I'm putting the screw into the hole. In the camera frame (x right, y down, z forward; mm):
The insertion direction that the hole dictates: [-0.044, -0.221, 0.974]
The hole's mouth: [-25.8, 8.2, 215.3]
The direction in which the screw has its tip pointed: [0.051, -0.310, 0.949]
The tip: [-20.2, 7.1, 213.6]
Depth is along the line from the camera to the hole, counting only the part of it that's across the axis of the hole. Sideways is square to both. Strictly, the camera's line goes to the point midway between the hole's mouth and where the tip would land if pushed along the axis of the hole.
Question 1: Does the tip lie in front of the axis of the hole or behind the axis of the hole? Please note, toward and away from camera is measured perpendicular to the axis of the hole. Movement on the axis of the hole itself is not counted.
in front
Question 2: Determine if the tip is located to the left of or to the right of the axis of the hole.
right
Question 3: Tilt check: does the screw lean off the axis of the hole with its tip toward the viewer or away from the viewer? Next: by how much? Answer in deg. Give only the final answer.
toward, 6°
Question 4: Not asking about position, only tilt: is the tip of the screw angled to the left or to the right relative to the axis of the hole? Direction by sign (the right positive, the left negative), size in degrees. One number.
4
